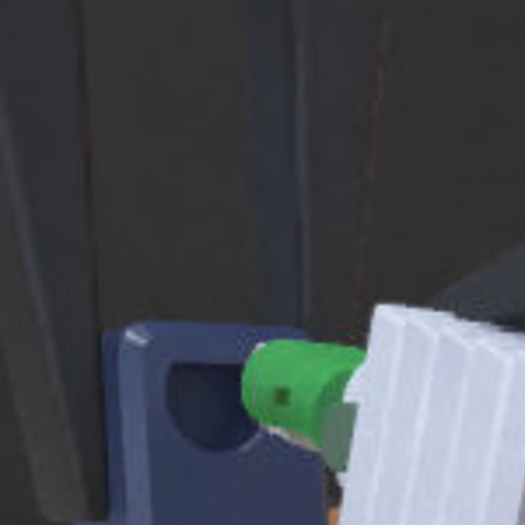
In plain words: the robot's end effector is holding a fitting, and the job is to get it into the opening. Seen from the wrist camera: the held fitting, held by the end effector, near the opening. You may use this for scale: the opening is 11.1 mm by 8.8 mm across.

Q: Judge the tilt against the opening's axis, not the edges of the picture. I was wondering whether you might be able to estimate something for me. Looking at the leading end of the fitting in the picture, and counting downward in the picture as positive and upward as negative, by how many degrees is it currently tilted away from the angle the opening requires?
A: -17°

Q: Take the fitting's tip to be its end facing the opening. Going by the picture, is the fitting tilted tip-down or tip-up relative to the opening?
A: tip-up

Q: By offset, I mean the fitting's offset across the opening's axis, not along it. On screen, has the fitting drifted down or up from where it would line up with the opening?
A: Up

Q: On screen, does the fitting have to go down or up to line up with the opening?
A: Down

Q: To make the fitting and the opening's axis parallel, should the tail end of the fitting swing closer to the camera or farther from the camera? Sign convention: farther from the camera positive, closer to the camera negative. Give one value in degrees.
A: 5

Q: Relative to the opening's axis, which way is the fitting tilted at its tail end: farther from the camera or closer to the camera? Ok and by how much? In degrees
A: 5 degrees closer

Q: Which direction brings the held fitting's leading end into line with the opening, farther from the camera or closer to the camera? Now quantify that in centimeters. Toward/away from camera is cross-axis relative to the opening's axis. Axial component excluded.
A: 0.3 cm closer

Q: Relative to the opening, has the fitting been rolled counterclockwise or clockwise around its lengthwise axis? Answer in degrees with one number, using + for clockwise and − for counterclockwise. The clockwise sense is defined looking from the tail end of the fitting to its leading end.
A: 4

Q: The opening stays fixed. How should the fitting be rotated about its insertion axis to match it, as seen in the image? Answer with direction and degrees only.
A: counterclockwise 4 degrees
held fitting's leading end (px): (284, 374)
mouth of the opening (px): (219, 396)
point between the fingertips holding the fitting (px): (480, 498)
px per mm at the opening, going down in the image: 10.3
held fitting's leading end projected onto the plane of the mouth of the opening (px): (244, 382)
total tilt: 17 degrees
